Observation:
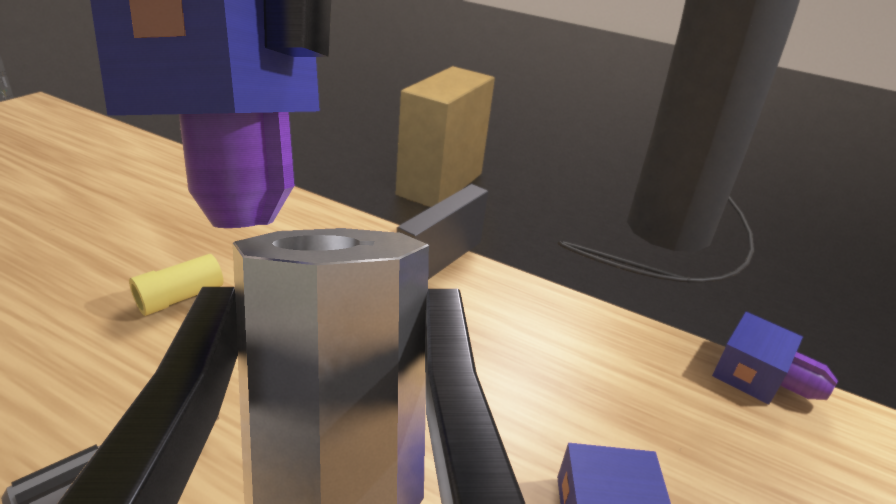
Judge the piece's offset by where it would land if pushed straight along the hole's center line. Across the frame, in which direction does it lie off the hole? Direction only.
left
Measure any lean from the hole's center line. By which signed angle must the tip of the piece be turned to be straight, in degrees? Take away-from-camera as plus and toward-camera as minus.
-2°
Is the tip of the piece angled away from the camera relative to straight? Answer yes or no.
yes
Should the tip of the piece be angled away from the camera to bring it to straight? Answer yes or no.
no
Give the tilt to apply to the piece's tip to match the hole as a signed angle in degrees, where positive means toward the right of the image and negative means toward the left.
-3°
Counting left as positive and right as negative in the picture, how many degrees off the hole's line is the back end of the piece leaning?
3°
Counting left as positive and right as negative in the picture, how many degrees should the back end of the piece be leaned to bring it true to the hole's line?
-3°
